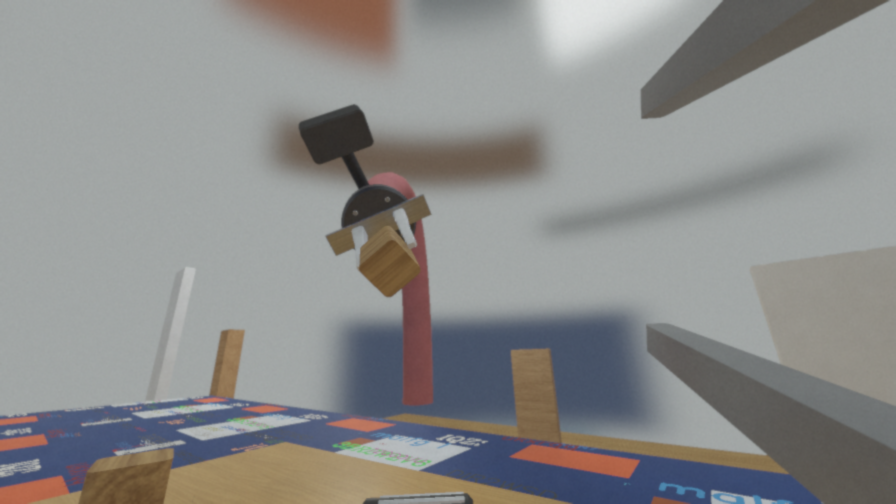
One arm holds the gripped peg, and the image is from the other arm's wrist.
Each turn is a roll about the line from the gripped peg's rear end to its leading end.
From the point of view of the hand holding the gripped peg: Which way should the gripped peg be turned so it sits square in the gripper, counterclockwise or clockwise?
counterclockwise
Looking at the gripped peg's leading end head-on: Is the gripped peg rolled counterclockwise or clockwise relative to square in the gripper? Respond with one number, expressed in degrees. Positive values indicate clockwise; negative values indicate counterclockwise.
-17
